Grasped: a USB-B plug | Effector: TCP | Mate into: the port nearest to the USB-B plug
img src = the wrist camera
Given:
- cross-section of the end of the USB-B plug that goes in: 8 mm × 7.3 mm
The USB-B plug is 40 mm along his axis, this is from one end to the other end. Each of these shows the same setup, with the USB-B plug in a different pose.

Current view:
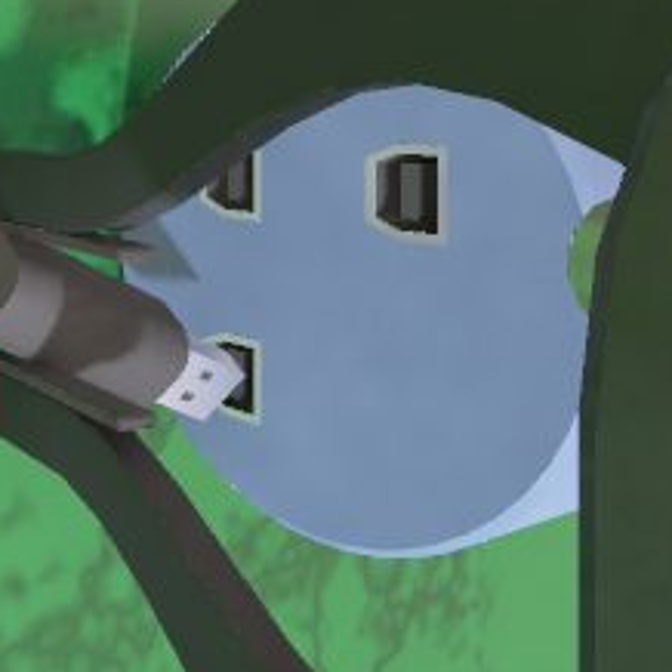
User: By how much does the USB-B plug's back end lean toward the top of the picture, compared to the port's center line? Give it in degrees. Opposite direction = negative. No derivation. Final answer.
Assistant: 22

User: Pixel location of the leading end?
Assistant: [210, 378]

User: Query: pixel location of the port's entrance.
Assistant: [229, 374]

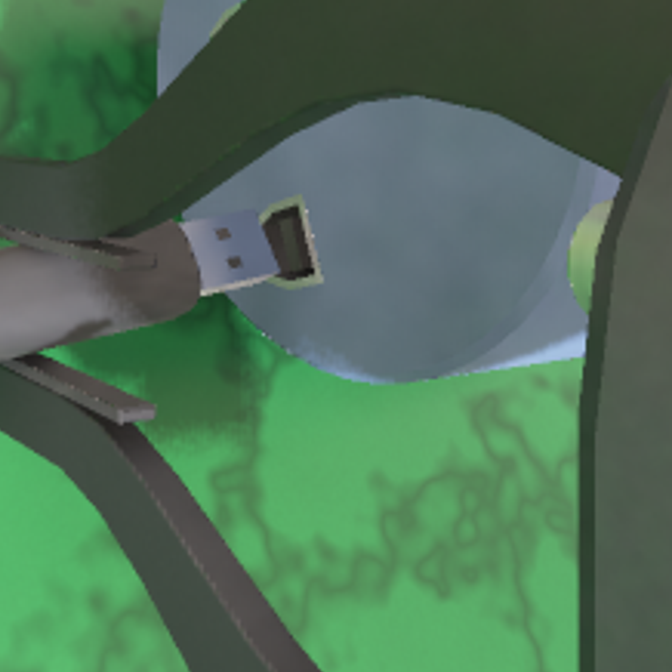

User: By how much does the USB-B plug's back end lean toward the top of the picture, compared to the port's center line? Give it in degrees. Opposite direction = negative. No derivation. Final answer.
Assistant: -6

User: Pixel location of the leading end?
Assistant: [252, 248]

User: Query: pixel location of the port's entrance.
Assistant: [285, 245]

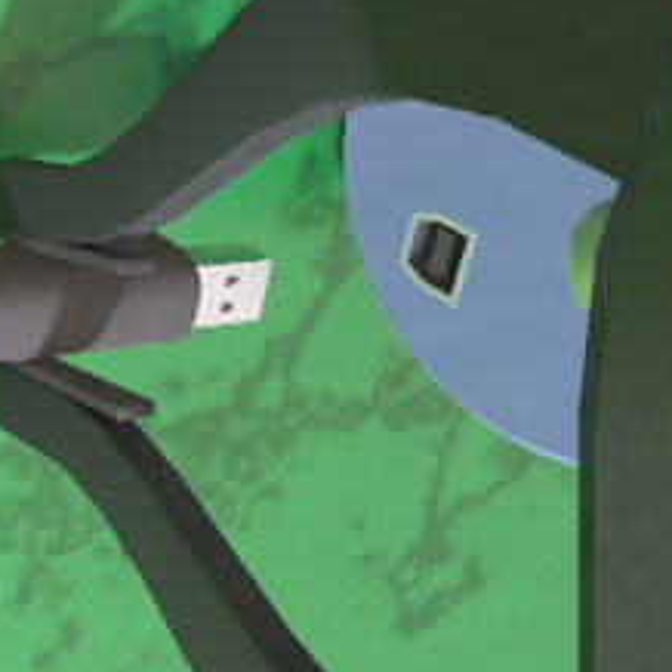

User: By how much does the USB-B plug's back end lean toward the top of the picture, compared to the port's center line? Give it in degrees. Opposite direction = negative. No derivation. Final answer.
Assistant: -1

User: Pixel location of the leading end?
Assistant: [246, 276]

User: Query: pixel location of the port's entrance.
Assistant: [435, 253]

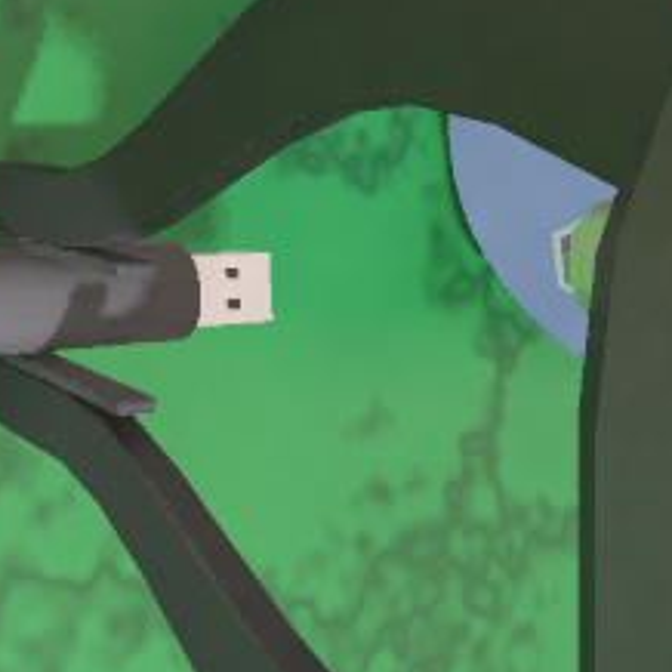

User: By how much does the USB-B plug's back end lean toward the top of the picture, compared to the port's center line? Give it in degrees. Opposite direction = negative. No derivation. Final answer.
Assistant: 1

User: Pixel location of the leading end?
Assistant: [251, 284]

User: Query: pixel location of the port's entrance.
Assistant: [589, 260]

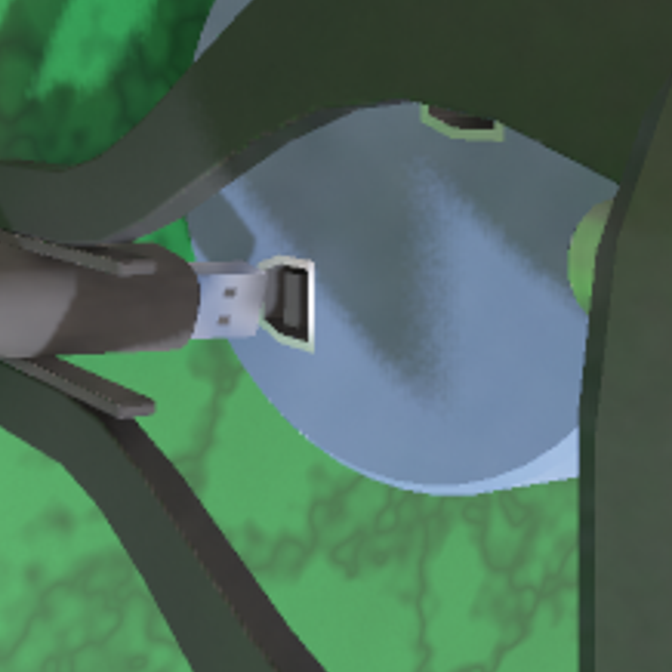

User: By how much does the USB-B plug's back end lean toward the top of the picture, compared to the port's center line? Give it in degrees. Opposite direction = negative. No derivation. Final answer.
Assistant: 2

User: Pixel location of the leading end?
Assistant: [242, 293]

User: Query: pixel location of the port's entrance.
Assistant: [285, 300]

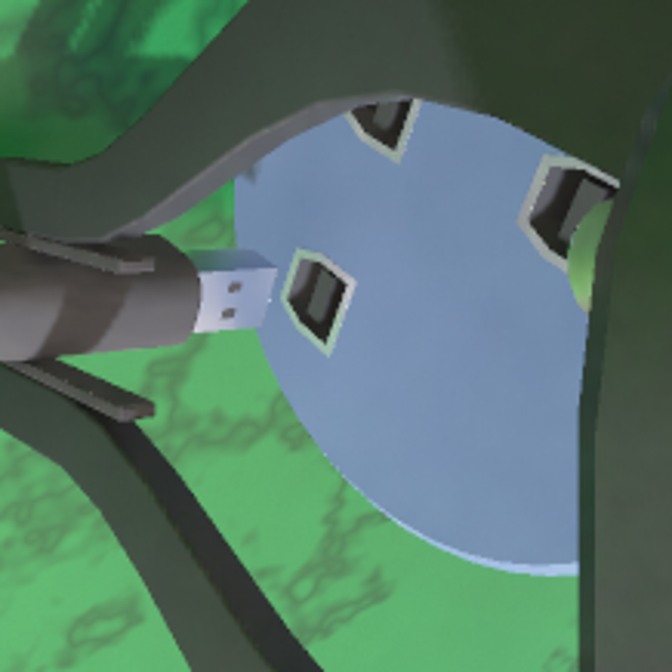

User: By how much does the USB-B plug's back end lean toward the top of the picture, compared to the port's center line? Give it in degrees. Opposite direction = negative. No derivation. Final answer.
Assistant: 0

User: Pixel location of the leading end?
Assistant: [252, 282]

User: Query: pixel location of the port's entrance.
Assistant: [314, 296]
